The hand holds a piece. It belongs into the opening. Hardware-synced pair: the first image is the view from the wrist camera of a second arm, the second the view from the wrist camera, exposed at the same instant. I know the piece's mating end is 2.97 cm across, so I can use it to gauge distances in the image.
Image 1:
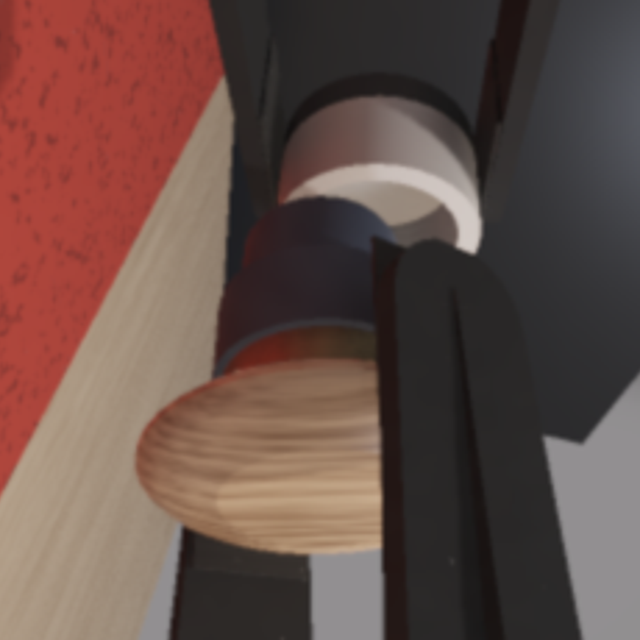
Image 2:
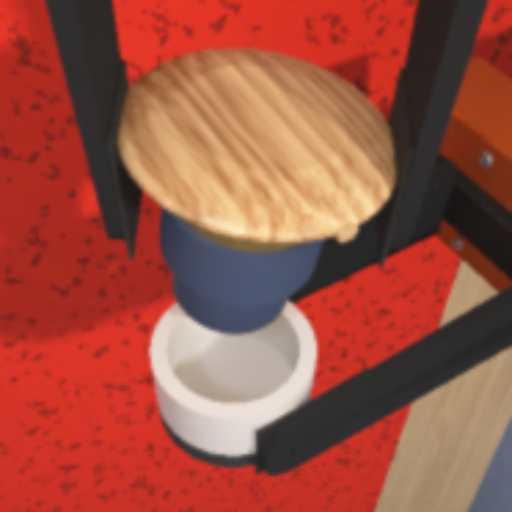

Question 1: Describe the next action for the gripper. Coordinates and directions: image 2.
Tilt the piece's back end 8° left, pivoting on its tip. Shift the piece 12 mm closer to the camera. Then slide it straight in.
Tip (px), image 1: x=321, y=250
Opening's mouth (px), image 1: x=377, y=237
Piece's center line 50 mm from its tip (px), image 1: x=326, y=481
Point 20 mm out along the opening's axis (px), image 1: x=375, y=318
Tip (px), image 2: x=229, y=290
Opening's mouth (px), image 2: x=233, y=347
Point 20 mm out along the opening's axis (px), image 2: x=233, y=296
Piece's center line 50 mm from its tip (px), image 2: x=261, y=129
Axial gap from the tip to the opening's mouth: 8 mm
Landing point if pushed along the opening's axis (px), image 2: x=230, y=310
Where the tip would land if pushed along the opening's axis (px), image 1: x=323, y=218
